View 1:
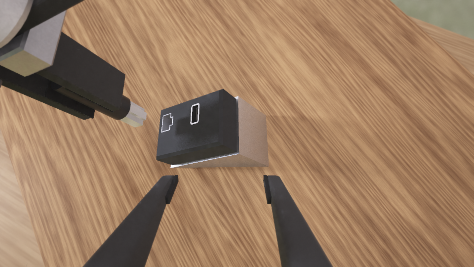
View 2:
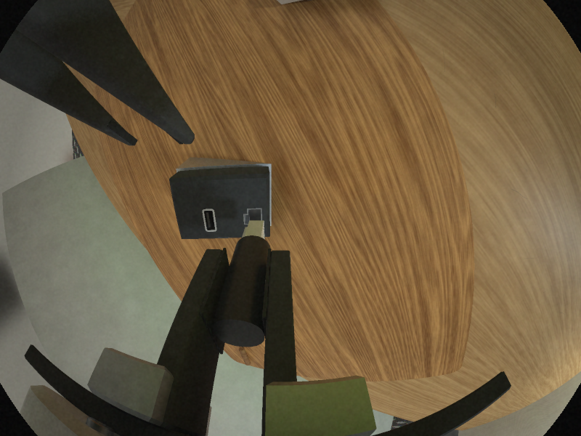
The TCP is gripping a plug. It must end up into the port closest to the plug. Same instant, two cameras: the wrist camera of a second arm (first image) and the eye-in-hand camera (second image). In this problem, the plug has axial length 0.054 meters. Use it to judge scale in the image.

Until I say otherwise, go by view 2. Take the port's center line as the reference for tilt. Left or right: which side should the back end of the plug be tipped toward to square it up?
Right
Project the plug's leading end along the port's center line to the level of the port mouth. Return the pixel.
(257, 211)
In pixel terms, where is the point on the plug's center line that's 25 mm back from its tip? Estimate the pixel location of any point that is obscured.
(250, 266)
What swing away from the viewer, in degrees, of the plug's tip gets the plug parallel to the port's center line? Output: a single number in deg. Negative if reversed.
0
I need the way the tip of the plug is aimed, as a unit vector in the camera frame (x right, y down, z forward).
[-0.03, -0.45, 0.89]
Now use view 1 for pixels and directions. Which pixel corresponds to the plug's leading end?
(140, 118)
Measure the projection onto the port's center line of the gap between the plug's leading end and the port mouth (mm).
21.5 mm
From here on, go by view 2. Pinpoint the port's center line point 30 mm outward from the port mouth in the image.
(254, 250)
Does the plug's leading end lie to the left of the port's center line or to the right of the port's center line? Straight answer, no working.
right
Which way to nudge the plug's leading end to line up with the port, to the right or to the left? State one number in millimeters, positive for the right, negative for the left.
-1.3
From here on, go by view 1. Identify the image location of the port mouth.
(166, 122)
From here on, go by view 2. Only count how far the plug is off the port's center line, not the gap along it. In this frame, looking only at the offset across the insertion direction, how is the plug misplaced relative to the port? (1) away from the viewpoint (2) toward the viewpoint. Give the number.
2
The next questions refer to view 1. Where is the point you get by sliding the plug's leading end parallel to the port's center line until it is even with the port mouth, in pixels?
(164, 129)
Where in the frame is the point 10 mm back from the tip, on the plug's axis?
(128, 112)
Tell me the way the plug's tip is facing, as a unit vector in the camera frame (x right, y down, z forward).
[0.42, 0.33, 0.84]
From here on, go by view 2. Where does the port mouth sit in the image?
(254, 219)
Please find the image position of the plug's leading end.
(257, 231)
